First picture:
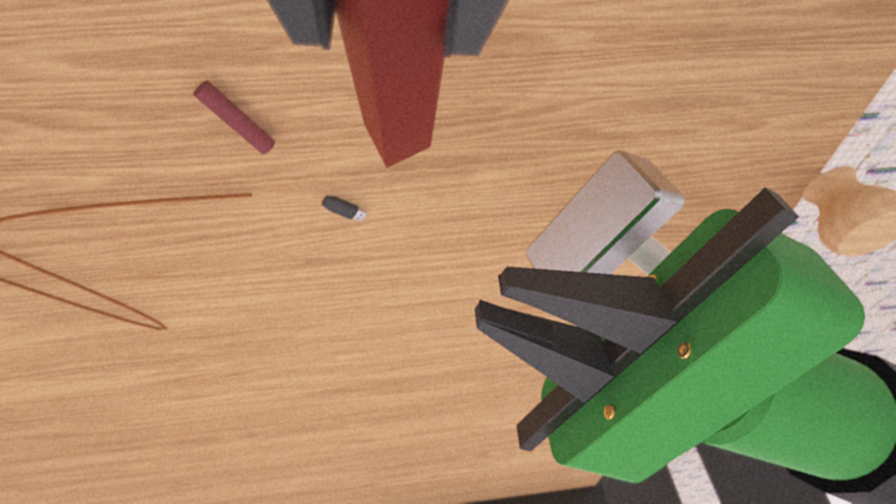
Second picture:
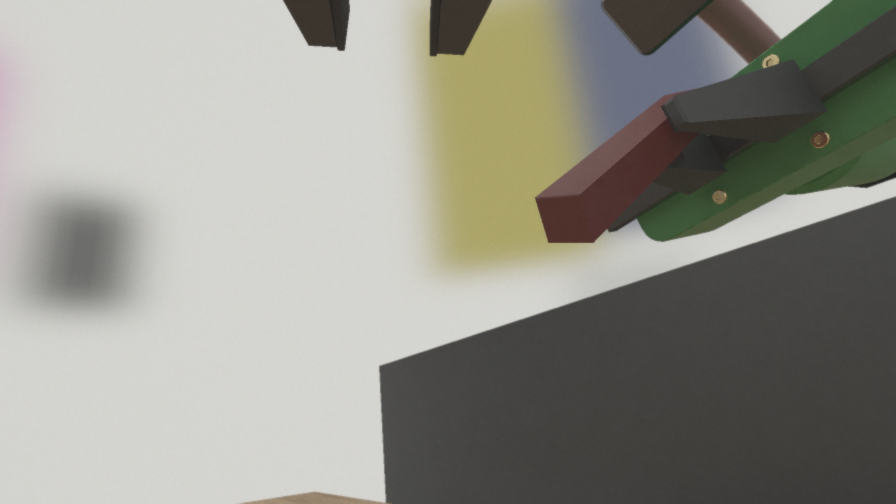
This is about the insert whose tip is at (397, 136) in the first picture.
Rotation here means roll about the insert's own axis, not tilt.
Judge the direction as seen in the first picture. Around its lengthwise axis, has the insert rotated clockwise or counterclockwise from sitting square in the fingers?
Counterclockwise
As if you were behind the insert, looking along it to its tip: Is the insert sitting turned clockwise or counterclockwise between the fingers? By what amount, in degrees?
29° counterclockwise
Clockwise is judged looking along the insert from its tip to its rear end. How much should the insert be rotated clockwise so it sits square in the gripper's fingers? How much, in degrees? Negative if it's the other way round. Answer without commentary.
-29
